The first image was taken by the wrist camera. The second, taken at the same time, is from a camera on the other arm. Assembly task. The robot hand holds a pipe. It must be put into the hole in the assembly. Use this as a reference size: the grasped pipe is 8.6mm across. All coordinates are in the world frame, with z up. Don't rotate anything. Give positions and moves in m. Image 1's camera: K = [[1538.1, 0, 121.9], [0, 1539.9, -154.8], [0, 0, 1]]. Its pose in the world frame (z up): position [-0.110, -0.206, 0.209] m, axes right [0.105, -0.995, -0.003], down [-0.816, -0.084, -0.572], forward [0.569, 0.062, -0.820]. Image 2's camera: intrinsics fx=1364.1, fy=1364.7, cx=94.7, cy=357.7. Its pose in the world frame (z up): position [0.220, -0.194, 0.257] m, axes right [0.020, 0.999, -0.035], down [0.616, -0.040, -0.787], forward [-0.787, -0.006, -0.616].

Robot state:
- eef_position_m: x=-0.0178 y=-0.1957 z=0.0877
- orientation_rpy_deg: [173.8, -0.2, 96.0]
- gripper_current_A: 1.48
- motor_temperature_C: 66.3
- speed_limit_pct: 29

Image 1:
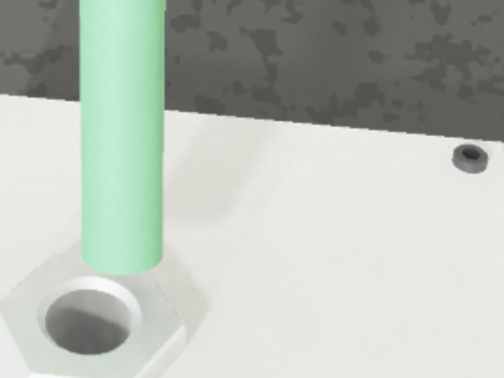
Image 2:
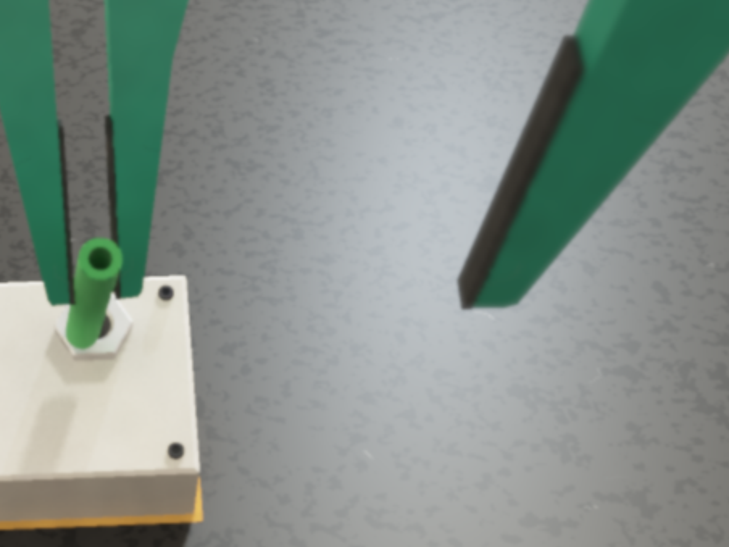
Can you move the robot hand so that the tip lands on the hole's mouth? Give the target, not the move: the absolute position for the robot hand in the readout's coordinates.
x=-0.0239 y=-0.1929 z=0.0859
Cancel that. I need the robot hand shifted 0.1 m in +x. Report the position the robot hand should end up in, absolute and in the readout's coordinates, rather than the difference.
x=0.0822 y=-0.1957 z=0.0877
